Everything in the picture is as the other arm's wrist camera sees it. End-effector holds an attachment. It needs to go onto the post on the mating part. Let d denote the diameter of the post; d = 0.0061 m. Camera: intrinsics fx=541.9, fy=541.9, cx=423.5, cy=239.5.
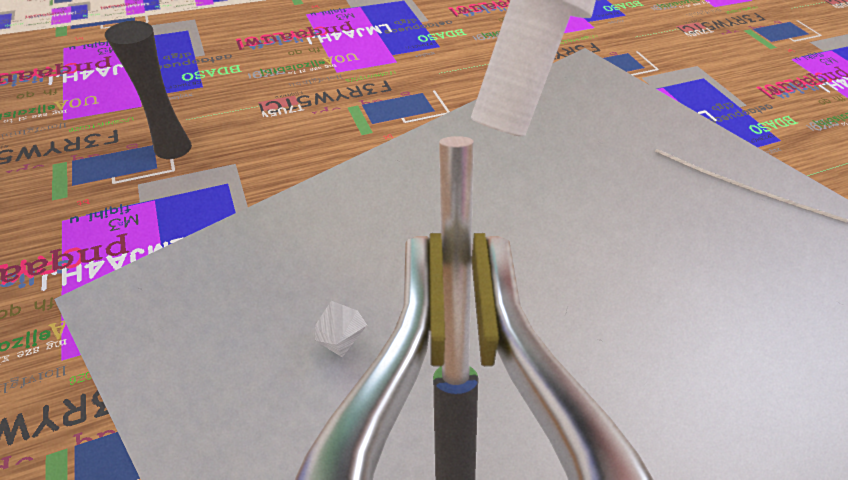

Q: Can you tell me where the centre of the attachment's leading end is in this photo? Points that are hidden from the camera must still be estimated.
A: (497, 127)

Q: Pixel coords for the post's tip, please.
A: (456, 141)

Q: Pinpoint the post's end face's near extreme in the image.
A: (455, 146)

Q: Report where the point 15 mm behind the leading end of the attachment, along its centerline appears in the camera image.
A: (527, 42)

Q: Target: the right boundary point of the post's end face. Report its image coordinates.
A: (473, 141)

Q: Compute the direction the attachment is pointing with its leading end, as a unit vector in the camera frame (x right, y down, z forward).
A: [-0.30, 0.90, 0.32]

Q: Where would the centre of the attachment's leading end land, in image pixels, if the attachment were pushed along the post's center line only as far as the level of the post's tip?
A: (497, 137)

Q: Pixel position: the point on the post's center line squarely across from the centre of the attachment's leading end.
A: (456, 131)

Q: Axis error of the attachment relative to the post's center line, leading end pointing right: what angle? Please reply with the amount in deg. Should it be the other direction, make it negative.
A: -18

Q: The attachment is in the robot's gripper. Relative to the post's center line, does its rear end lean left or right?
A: right

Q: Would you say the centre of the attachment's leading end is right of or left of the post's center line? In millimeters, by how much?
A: right, 7.3 mm

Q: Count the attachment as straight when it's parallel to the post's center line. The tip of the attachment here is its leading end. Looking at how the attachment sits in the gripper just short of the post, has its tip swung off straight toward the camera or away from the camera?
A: Its tip has swung 10° toward the camera.

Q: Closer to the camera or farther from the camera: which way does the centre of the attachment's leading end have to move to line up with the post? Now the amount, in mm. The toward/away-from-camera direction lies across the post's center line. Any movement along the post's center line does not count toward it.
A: closer, 2.4 mm

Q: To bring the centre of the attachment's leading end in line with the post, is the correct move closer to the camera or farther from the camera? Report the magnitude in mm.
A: closer, 2.4 mm

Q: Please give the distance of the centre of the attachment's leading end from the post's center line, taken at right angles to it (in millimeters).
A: 7.7 mm
